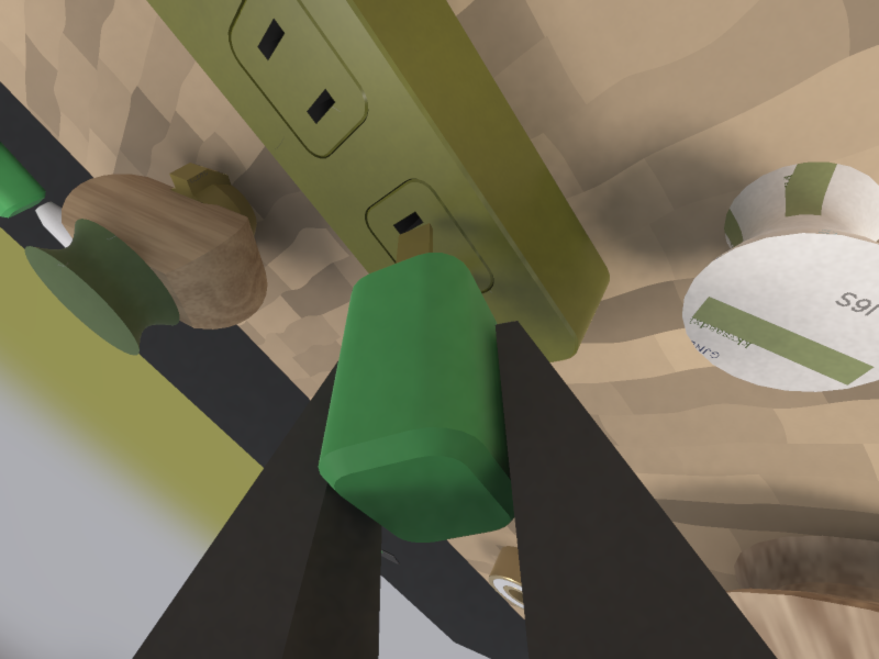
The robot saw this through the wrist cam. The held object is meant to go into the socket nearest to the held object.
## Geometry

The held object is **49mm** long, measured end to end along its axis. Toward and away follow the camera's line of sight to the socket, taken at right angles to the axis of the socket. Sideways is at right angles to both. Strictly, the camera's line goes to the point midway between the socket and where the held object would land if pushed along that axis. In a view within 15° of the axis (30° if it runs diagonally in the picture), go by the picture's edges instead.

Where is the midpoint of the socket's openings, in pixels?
(427, 249)
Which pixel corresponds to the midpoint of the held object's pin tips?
(430, 256)
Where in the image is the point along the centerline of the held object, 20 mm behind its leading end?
(429, 330)
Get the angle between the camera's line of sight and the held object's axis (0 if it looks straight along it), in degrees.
37°
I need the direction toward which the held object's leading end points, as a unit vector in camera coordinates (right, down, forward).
[-0.01, -0.71, 0.70]
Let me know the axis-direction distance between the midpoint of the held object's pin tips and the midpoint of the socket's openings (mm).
3.3 mm
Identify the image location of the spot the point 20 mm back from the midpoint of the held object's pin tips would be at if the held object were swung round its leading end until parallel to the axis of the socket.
(371, 322)
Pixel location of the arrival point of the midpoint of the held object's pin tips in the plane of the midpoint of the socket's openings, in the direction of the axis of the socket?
(438, 247)
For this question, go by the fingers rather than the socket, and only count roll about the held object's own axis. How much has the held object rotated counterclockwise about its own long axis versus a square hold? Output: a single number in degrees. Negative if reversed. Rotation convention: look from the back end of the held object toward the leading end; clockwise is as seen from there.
9
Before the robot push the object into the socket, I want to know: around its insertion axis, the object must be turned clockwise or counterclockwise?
Counterclockwise
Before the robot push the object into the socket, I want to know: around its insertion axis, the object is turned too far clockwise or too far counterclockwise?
Too far clockwise
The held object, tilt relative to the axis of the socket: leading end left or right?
Left
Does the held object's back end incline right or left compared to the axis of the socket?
Right
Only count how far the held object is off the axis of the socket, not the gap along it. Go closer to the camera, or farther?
Farther.
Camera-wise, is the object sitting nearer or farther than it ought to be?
nearer
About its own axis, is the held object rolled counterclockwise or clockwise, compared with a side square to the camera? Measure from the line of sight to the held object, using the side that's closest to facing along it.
Counterclockwise
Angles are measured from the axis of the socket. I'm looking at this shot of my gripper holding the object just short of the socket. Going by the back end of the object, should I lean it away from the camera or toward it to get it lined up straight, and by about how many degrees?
Away from the camera, 19°
